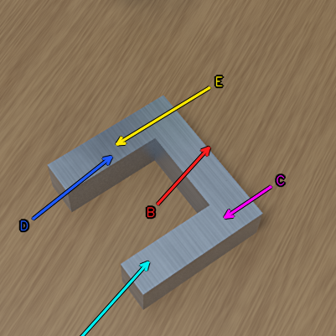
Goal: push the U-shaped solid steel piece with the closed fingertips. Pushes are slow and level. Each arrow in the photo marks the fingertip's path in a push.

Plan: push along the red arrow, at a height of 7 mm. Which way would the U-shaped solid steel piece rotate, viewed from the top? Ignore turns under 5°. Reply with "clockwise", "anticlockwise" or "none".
none
